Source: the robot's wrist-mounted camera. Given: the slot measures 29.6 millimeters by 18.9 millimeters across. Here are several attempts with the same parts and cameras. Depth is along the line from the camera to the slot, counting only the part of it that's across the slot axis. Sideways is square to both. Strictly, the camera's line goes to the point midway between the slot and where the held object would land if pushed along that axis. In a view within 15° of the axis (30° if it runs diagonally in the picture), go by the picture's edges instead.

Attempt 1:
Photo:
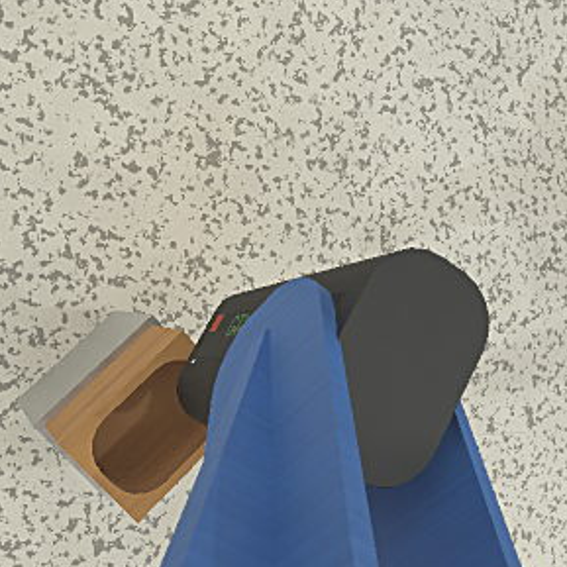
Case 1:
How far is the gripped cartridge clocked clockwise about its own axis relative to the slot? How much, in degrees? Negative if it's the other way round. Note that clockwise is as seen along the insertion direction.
-17

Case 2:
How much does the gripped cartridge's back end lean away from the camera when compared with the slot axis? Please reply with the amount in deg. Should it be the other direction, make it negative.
-6

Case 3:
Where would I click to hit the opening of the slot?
[160, 426]

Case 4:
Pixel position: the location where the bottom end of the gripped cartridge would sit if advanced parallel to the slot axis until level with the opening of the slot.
[223, 358]

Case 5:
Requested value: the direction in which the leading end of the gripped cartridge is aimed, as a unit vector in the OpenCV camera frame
[-0.32, 0.03, 0.95]

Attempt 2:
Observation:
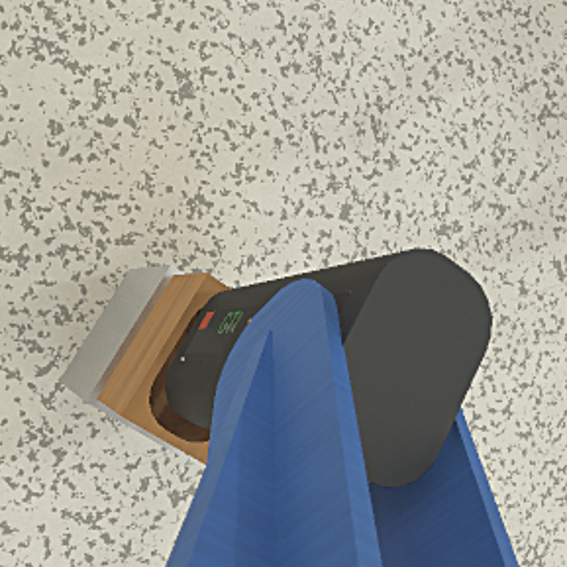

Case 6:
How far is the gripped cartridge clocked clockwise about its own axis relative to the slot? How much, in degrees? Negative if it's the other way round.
-1

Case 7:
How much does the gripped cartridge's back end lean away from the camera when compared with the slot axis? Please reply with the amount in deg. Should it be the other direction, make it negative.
-2

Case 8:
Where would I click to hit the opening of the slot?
[210, 372]

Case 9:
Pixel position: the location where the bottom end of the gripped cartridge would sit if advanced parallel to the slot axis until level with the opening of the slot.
[217, 357]

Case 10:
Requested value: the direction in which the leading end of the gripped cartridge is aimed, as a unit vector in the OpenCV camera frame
[-0.36, 0.02, 0.93]

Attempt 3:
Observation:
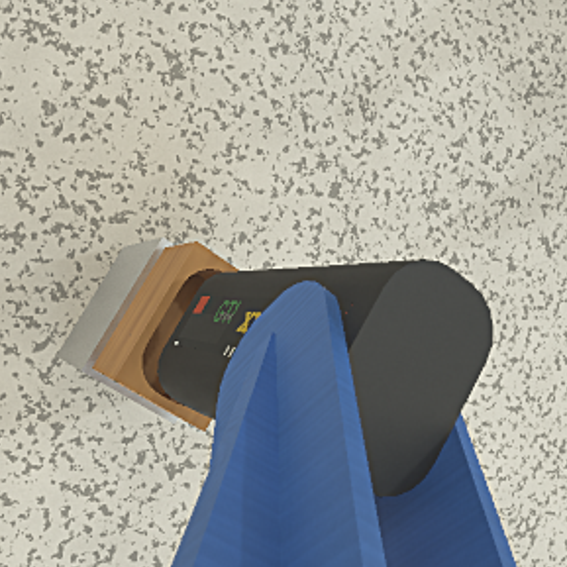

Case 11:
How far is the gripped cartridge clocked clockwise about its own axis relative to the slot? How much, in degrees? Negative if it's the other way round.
0

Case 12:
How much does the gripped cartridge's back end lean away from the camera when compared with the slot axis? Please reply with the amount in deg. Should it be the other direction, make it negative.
0

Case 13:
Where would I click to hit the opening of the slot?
[201, 337]

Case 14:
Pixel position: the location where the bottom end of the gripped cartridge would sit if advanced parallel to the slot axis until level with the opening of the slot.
[202, 339]

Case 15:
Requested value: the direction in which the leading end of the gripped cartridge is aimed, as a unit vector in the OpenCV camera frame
[-0.39, -0.06, 0.92]

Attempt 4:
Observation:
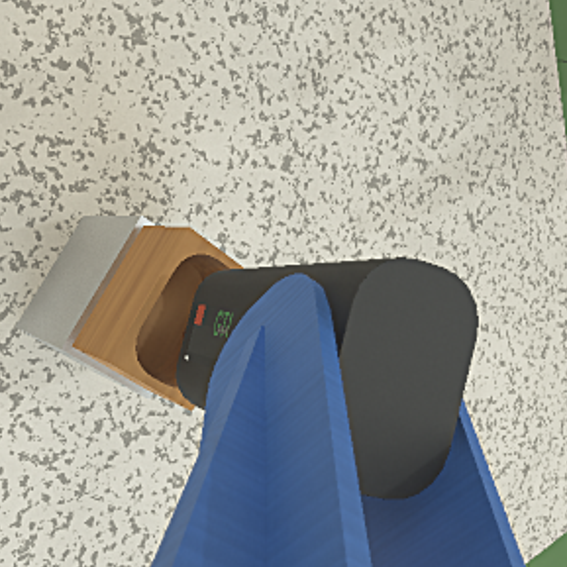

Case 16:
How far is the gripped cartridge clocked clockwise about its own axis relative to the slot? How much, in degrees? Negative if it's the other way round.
-17

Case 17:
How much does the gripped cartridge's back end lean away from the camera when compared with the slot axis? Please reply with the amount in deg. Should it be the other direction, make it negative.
-13

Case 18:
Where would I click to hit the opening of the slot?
[190, 320]

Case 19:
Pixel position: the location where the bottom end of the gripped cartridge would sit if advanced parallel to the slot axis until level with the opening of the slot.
[193, 332]

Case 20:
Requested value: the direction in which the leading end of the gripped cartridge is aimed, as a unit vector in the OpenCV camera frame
[-0.34, -0.06, 0.94]

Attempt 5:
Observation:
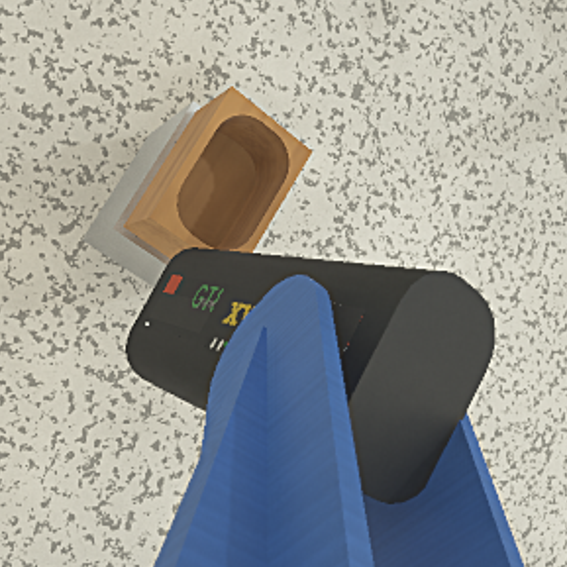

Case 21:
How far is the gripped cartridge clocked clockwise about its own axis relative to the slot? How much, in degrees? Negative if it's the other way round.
-2

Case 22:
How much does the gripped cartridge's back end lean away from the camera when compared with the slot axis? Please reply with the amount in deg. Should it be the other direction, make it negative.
7

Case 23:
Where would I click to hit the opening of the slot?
[234, 182]

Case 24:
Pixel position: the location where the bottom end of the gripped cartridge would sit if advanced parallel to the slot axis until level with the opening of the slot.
[170, 317]

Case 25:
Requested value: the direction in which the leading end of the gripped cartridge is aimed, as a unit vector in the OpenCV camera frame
[-0.50, -0.14, 0.85]

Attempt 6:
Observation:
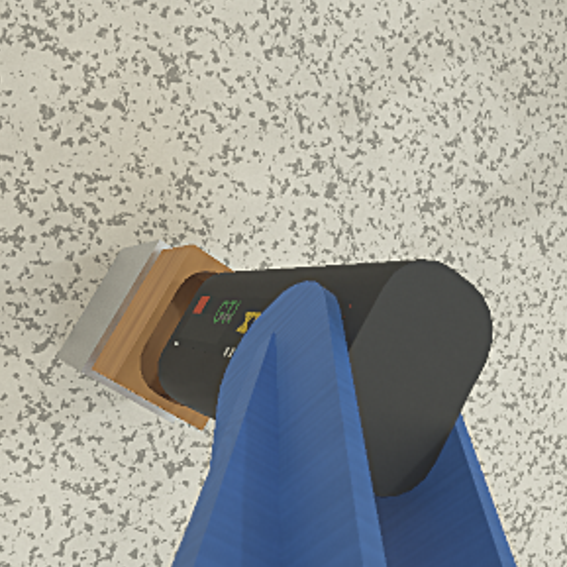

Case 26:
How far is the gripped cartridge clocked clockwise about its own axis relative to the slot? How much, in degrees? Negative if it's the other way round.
0

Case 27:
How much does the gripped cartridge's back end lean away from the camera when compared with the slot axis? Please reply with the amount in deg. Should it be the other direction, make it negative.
0

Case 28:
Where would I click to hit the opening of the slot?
[197, 338]

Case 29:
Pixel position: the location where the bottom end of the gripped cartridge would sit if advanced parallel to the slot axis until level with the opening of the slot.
[197, 338]

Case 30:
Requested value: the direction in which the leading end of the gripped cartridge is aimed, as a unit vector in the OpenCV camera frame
[-0.39, -0.06, 0.92]

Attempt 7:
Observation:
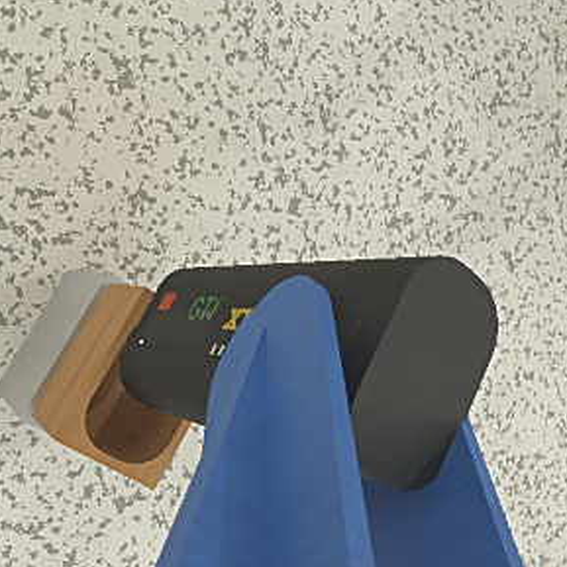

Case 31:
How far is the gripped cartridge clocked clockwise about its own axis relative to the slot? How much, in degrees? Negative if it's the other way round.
0

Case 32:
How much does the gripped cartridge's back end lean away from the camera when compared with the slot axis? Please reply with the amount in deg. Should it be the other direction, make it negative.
5

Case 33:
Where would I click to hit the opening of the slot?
[149, 390]

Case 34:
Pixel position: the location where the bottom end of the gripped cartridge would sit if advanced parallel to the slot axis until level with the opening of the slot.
[174, 338]

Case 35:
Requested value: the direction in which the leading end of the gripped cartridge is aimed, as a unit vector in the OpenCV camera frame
[-0.54, -0.05, 0.84]

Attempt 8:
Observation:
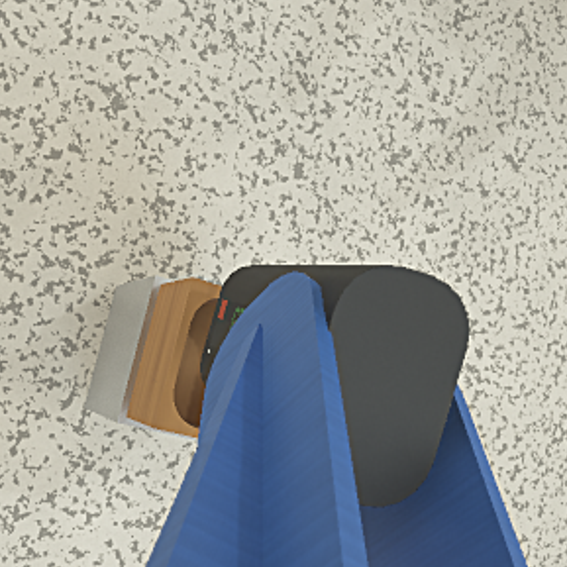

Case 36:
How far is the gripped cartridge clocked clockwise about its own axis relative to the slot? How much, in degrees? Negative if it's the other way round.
0

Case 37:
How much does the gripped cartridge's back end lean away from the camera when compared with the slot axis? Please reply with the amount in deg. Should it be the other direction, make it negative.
-10

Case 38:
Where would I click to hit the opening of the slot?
[221, 364]

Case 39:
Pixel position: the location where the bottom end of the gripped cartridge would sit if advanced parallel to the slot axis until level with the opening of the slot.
[227, 335]

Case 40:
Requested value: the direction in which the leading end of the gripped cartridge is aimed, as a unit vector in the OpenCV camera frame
[-0.23, -0.09, 0.97]
